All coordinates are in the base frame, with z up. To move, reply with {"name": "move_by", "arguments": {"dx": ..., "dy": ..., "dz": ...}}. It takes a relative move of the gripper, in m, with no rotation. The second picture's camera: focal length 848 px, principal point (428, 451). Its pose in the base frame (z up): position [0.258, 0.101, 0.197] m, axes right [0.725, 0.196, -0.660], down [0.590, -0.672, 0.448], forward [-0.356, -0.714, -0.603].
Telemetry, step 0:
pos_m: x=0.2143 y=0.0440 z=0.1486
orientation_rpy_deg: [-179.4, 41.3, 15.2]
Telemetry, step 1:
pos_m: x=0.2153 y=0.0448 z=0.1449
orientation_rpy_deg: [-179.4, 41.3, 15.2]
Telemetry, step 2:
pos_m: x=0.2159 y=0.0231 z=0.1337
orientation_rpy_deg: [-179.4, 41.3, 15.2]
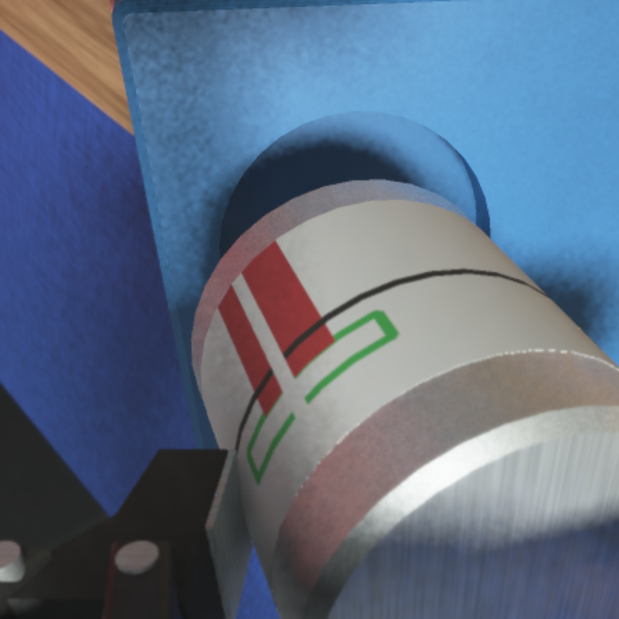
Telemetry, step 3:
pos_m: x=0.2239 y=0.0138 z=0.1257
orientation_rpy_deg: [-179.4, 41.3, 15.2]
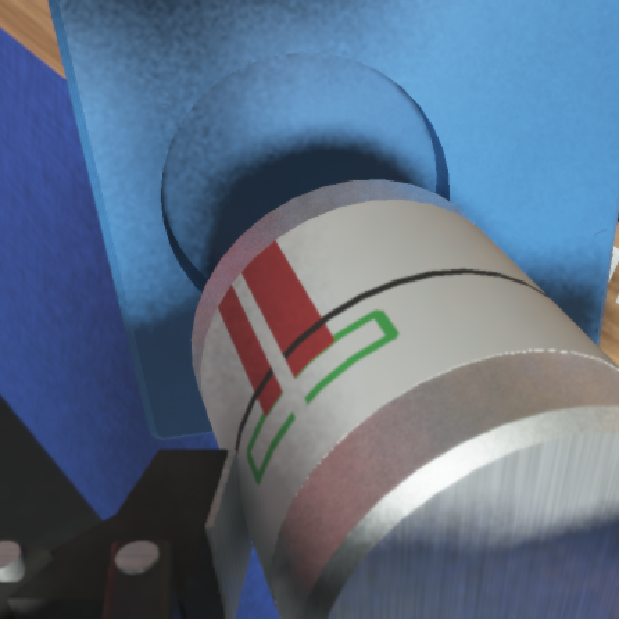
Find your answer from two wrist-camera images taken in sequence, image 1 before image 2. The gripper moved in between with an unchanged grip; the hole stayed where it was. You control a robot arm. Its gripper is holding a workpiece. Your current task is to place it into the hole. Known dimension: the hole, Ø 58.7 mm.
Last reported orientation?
[-179.4, 41.3, 15.2]

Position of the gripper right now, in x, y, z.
x=0.2239 y=0.0138 z=0.1257
